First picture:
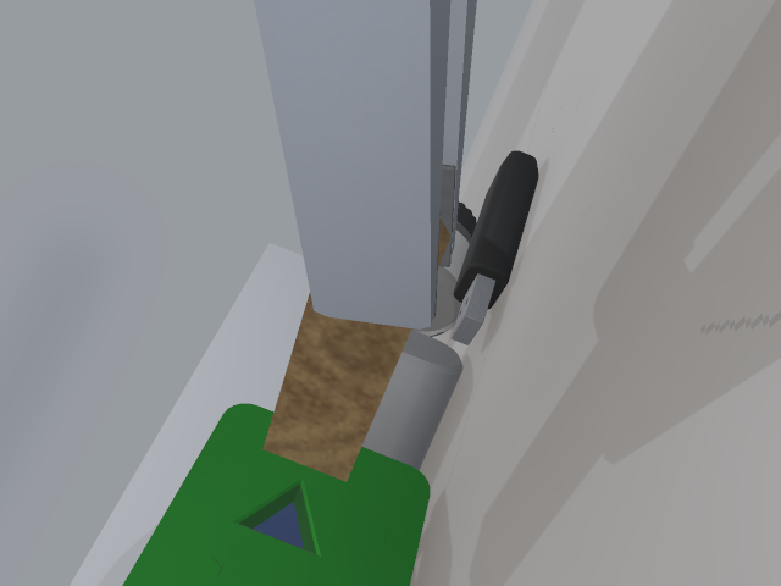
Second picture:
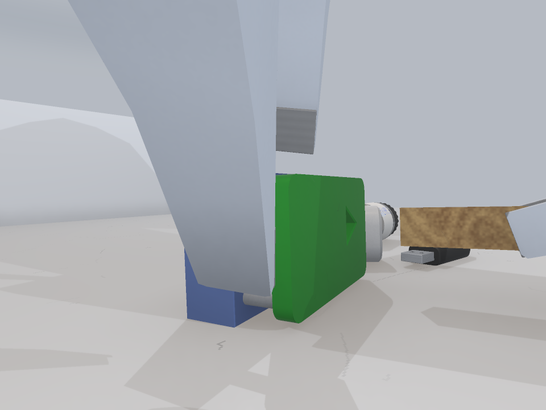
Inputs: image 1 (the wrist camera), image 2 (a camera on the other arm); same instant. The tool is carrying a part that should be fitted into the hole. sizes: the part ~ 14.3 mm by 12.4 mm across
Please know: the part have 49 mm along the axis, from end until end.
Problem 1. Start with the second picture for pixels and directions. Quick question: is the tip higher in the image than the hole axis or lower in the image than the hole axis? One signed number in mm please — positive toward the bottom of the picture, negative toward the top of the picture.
+0.1
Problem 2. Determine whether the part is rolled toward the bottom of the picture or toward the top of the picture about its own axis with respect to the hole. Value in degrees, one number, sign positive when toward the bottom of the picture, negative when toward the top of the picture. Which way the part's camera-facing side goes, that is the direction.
0
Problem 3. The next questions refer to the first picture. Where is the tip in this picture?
[312, 446]
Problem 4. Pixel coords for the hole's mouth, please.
[286, 517]
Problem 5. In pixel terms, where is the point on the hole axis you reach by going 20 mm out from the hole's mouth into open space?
[311, 448]
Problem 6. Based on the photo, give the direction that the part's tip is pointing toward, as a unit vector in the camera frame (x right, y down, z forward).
[-0.29, 0.75, 0.59]
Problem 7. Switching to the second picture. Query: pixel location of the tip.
[402, 225]
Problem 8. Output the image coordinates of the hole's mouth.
[350, 224]
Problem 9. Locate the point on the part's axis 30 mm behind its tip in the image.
[494, 226]
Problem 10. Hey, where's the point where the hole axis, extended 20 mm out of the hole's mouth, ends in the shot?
[400, 225]
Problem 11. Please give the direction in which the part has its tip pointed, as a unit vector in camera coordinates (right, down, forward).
[-0.86, 0.02, 0.50]
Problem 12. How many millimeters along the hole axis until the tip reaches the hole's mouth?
20.6 mm
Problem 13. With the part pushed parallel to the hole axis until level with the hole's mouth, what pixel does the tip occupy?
[350, 225]
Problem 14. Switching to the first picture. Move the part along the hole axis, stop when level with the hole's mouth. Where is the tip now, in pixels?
[286, 518]
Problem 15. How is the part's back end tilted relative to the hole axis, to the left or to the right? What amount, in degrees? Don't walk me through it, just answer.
0°
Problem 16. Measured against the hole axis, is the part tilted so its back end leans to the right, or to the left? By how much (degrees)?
0°
